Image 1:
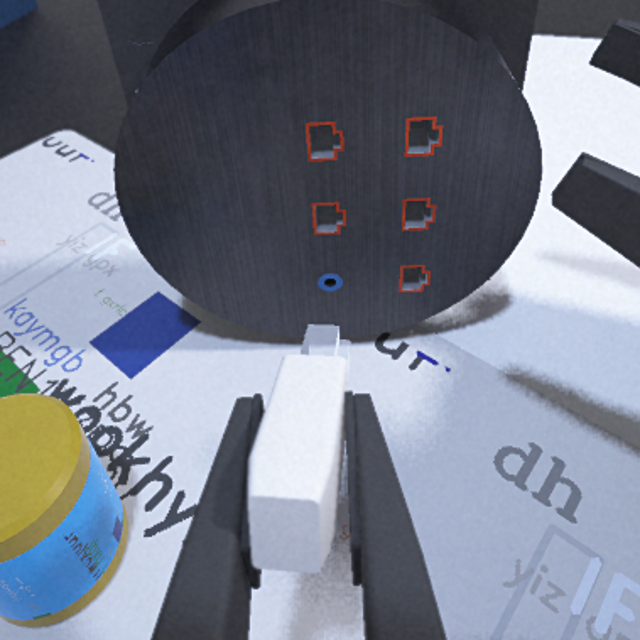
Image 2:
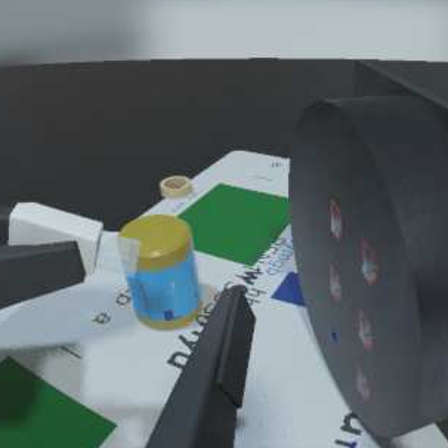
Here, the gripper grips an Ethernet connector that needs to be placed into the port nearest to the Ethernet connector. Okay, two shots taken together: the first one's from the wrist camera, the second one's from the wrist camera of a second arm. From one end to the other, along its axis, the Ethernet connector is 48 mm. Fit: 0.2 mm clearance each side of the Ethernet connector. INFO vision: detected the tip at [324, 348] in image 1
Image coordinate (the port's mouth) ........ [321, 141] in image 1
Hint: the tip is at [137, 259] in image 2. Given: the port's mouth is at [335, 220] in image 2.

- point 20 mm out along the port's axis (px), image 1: [322, 180]
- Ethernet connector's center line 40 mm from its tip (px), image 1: [294, 490]
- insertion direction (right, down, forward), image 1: [-0.01, -0.62, 0.79]
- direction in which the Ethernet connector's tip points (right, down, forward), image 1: [0.11, -0.30, 0.95]
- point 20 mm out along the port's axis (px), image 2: [285, 229]
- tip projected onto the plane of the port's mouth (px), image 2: [335, 228]
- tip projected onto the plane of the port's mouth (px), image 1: [321, 151]
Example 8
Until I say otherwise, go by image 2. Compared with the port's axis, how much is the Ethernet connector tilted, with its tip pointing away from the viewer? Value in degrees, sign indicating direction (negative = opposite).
6
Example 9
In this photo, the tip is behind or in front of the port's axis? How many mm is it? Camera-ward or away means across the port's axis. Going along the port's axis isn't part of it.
behind, 2.2 mm
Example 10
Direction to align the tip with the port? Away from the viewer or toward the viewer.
toward
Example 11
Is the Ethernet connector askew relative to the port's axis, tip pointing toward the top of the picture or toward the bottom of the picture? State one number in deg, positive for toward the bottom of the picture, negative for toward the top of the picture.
21
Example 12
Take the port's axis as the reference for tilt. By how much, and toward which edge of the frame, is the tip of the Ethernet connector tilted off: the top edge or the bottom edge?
21° toward the bottom edge
